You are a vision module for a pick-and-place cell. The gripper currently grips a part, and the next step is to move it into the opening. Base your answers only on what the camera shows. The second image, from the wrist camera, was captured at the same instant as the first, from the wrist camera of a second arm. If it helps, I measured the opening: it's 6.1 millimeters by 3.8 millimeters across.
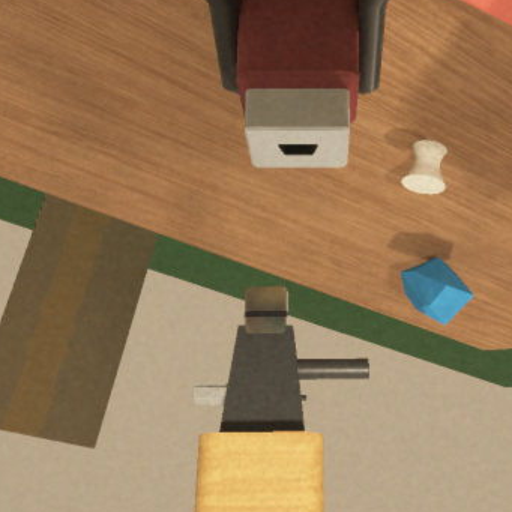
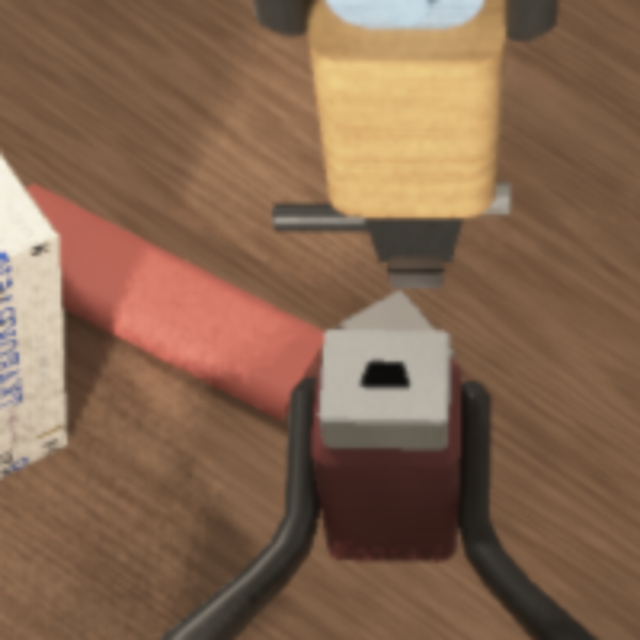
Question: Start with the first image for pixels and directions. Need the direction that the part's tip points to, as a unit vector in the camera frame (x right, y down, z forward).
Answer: [0.00, -0.92, 0.39]
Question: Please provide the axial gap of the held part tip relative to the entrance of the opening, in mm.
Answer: 22.2 mm
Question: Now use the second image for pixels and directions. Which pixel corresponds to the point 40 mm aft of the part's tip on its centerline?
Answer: (407, 20)
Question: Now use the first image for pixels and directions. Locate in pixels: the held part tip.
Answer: (267, 290)
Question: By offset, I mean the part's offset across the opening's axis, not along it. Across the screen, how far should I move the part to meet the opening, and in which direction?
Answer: 4.0 mm to the right
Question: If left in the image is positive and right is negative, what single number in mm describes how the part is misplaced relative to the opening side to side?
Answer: +4.0 mm
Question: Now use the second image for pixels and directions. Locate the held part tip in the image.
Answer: (416, 275)
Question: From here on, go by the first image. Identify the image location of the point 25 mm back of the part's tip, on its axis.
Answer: (262, 478)
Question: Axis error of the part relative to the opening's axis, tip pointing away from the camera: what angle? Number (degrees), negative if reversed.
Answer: 5
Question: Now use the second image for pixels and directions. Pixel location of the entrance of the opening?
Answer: (385, 374)
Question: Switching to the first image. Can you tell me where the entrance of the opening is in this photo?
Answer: (298, 149)
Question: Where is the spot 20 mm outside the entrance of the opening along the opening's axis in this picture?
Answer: (296, 277)
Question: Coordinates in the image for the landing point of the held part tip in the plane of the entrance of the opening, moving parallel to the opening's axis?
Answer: (271, 146)
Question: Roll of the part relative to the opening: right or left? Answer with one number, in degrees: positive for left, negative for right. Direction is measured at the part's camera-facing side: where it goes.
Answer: 1
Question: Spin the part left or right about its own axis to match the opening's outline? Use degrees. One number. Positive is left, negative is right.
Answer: -1
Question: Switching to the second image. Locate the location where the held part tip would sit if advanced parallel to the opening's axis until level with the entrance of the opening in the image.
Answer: (418, 383)
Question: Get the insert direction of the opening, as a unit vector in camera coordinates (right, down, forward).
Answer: [-0.01, 0.47, 0.88]
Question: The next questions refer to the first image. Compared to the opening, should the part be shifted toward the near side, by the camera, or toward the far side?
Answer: Toward the far side, 0.8 mm.
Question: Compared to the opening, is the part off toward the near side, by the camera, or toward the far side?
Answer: Toward the near side, 0.8 mm.
